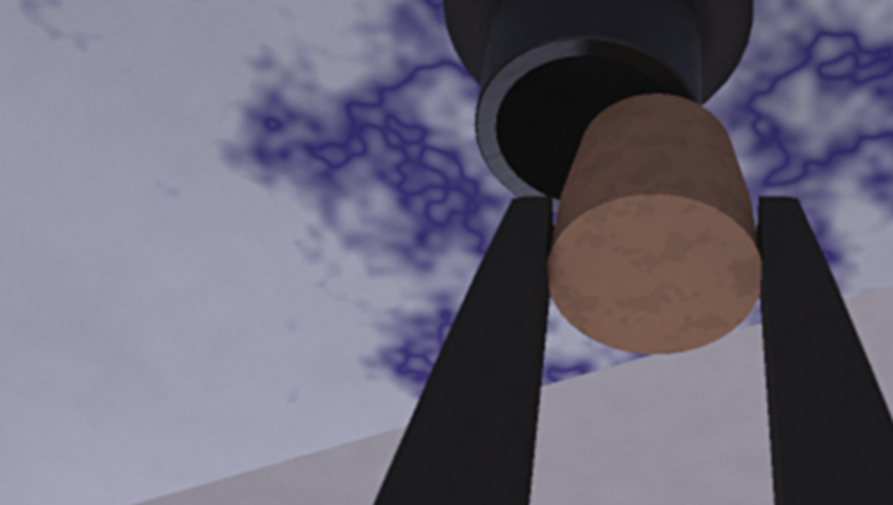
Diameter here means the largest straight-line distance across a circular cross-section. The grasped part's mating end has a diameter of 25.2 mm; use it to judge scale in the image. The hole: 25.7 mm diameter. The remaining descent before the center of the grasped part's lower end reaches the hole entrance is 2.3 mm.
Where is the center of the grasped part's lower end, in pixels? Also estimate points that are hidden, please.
(656, 157)

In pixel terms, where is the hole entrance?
(588, 133)

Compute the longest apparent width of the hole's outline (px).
186 px

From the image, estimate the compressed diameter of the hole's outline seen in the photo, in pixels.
148 px

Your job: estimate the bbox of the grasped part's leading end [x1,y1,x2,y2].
[580, 94, 733, 215]

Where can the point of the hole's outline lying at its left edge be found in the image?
(495, 128)

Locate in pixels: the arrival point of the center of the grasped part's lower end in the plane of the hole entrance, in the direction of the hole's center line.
(656, 146)

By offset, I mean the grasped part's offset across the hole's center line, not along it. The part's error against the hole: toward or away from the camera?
Away

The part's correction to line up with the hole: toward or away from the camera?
Toward
